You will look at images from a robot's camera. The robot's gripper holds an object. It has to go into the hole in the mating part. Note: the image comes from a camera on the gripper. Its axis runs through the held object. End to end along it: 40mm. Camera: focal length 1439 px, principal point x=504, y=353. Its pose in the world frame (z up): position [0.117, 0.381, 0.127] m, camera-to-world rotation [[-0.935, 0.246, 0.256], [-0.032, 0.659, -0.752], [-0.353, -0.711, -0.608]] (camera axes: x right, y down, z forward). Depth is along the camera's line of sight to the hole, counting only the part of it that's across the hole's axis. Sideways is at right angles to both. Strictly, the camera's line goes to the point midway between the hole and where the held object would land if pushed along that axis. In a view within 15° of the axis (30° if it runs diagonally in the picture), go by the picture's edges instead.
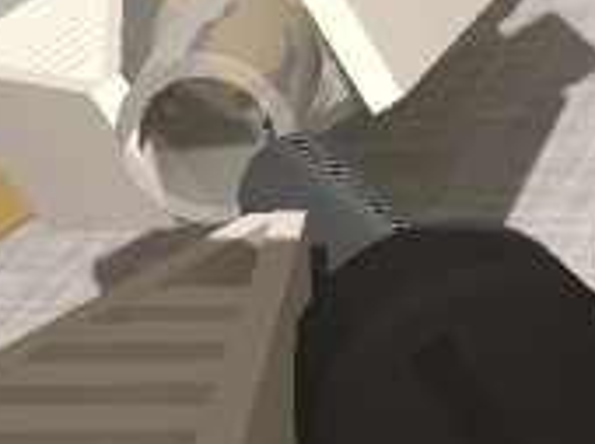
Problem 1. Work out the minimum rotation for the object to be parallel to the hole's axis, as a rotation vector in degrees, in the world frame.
[5, 4, -19]
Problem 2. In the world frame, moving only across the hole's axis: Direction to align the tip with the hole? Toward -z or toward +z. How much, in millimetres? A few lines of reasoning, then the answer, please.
Move to the right ≈ -8.1 mm, along [-0.74, 0.03, -0.68]
Move away from the viewer ≈ 3.5 mm, along [0.66, 0.23, -0.71]
z: -8.1 × -0.68 + 3.5 × -0.71 = 3.0 mm
Answer: +z, 3.0 mm
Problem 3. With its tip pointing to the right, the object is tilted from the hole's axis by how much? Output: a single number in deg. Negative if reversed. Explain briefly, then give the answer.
Tip at x=299, y=191
30 mm back along its center line: x=426, y=354
If it were straight, that would be at x=251, y=385
The difference has a component of 155.3 px to the right
At about 16.98 px/mm, that's 155.3 / 16.98 = 9.1 mm
Its back end leans asin(9.1 / 30) = 18° that way, so its tip points to the left
Answer: -18
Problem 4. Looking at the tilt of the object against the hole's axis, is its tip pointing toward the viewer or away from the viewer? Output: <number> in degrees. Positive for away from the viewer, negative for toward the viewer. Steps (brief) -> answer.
Tip at x=299, y=191
30 mm back along its center line: x=426, y=354
If it were straight, that would be at x=251, y=385
The difference has a component of 69.7 px toward the viewer
At about 14.88 px/mm, that's 69.7 / 14.88 = 4.7 mm
Its back end leans asin(4.7 / 30) = 9° that way, so its tip points away from the viewer
Answer: 9
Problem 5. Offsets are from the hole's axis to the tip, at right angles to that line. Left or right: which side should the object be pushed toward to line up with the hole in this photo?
left
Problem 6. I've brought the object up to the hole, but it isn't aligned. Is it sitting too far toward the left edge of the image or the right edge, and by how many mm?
The right edge, 8.1 mm
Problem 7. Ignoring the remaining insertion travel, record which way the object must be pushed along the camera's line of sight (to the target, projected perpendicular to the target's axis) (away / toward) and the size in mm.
Away, 3.5 mm
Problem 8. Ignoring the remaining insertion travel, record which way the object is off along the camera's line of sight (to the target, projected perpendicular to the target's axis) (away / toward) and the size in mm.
Toward, 3.5 mm
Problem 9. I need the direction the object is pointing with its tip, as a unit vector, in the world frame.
[0.45, -0.89, -0.08]
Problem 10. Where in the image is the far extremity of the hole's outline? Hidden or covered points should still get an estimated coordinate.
x=188, y=203
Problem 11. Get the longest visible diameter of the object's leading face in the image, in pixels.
125 px
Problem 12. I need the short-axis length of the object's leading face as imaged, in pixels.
115 px
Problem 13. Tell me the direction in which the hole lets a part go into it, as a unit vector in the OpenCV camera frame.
[-0.03, -0.48, 0.88]
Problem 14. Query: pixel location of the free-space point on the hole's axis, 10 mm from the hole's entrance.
x=187, y=188
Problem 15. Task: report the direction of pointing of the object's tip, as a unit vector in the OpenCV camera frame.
[-0.37, -0.42, 0.83]
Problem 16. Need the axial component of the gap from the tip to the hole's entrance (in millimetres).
11.4 mm
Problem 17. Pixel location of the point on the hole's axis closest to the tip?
x=184, y=195
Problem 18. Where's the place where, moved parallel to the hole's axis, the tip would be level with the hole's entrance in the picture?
x=312, y=140
